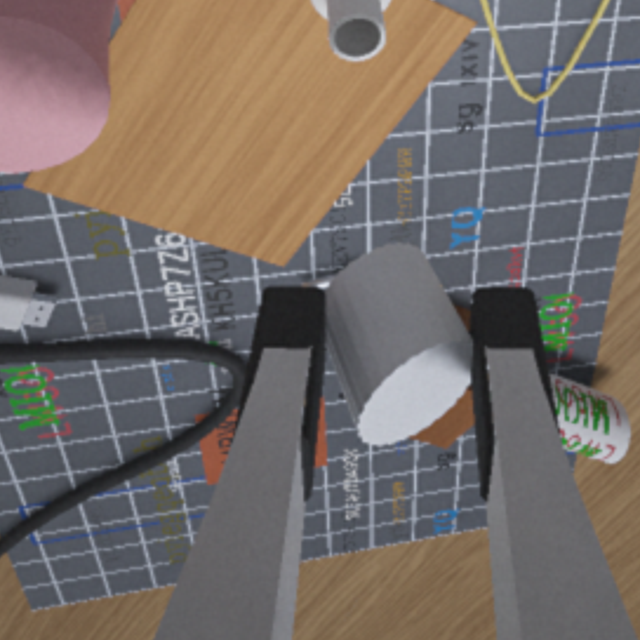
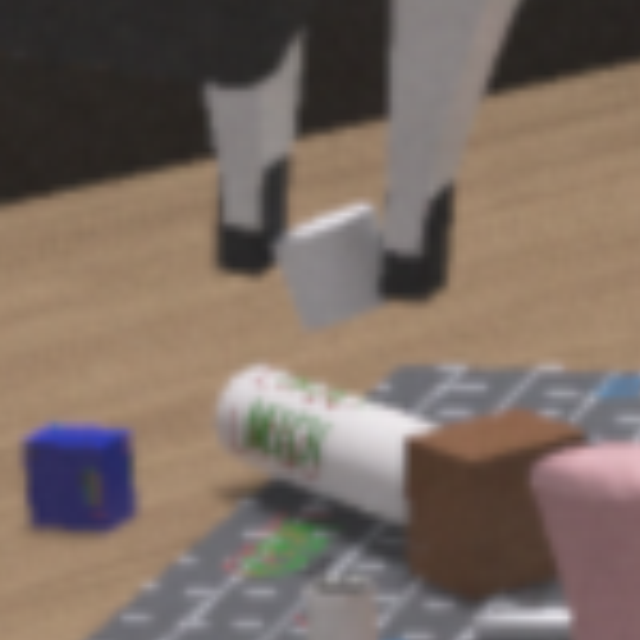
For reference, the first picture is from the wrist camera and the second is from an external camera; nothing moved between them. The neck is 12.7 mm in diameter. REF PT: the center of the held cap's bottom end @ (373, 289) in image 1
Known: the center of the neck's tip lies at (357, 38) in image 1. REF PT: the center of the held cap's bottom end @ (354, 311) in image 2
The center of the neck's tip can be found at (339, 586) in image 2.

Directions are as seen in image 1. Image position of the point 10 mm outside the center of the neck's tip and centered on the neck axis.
(361, 68)

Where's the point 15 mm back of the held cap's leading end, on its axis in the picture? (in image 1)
(415, 381)

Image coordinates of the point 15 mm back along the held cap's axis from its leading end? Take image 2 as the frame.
(325, 232)

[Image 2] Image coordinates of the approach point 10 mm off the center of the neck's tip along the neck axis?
(336, 534)

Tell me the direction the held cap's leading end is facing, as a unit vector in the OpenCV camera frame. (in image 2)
[0.35, 0.91, 0.24]

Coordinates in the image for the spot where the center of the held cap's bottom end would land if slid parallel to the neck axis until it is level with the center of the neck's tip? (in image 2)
(368, 563)

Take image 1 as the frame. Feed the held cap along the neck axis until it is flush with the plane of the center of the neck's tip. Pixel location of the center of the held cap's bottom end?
(353, 87)

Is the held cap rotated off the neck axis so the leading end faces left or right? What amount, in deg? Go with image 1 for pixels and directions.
left, 19°

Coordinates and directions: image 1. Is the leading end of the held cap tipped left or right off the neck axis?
left

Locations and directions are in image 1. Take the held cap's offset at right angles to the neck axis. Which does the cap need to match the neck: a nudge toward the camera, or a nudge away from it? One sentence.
It needs a nudge toward the camera.

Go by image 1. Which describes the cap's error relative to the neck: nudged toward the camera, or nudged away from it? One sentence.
It's nudged away from the camera.

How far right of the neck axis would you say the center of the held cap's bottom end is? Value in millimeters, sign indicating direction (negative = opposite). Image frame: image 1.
-2

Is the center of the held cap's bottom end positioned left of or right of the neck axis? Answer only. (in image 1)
left

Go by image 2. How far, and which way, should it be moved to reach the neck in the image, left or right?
6 mm left

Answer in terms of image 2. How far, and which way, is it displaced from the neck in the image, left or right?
6 mm right

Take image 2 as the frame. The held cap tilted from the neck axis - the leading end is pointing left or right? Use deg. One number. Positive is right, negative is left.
17

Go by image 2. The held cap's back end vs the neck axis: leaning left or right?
left

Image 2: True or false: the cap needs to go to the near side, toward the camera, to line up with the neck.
True
